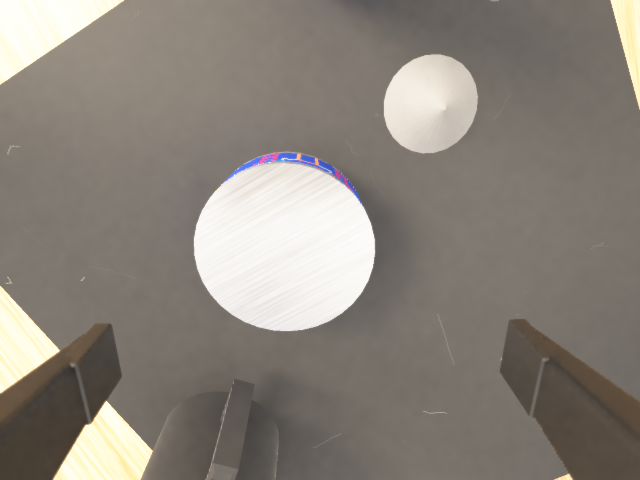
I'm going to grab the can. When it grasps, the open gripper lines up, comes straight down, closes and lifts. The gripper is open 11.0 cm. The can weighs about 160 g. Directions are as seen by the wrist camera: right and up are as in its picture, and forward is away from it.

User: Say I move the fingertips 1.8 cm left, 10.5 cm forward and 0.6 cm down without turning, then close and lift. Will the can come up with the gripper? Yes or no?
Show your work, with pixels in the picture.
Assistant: Open fingertips: (179, 309) and (383, 307)
Their height above the table: 1.9 cm
Way in: clear.
The fingers overlap it by 1.6 cm from their tips.
They meet a corner or a slope.
That's too steep for friction to hold.
Answer: No
